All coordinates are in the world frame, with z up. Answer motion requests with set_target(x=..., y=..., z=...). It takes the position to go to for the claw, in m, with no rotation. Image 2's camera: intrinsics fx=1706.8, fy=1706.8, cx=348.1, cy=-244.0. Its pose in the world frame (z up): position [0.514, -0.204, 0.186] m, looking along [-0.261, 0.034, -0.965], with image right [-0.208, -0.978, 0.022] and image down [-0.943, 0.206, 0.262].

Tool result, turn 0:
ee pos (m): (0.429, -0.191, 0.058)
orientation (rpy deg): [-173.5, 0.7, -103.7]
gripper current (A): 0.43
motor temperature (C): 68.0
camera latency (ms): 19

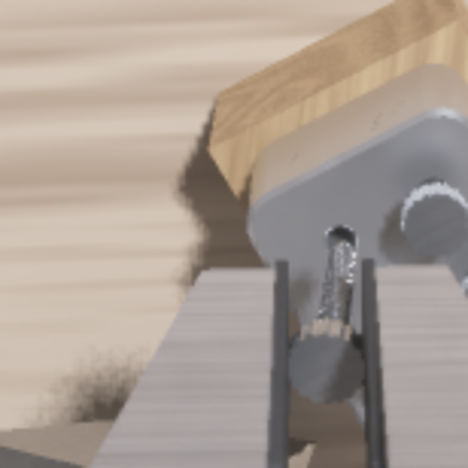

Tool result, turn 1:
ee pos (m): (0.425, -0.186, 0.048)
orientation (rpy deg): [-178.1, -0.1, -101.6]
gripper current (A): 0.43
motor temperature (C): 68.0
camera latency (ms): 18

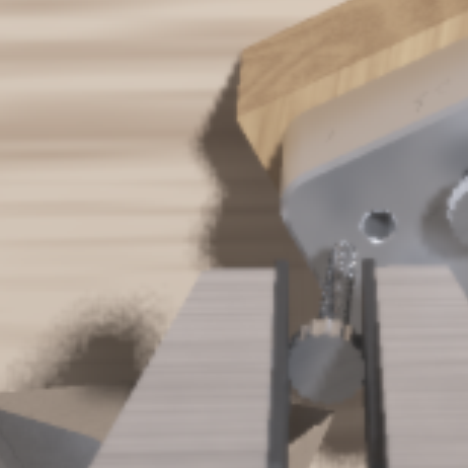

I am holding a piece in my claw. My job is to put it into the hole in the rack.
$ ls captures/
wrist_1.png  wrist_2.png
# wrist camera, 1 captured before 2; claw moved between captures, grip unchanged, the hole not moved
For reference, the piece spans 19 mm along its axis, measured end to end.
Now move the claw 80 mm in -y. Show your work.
Now at (0.425, -0.186, 0.048)
Move by (0.000, -0.080, 0.000)
x: 0.425 + 0.000 = 0.425
y: -0.186 - 0.080 = -0.266
z: 0.048 + 0.000 = 0.048
So: set_target(x=0.425, y=-0.266, z=0.048)
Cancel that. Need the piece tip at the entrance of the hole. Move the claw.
set_target(x=0.425, y=-0.190, z=0.044)
